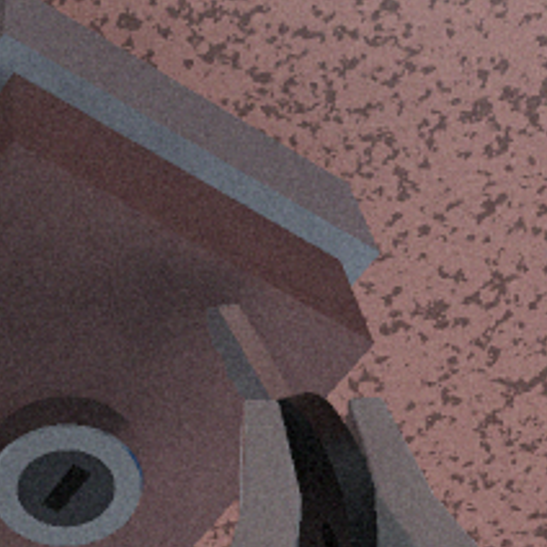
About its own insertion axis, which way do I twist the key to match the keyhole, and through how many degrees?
Clockwise, through 34 degrees.
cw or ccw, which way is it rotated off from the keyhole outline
ccw
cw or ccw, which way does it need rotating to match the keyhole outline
cw
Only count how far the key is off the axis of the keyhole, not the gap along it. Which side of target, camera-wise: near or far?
Near.
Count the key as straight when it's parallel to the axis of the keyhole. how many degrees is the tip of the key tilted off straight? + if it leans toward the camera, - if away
+14°
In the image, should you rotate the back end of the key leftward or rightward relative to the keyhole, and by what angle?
Leftward, 15°
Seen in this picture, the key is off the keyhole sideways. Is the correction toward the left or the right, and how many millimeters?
Toward the left, 23 mm
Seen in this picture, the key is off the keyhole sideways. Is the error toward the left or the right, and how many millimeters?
Toward the right, 23 mm
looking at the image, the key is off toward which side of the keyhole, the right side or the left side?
the right side
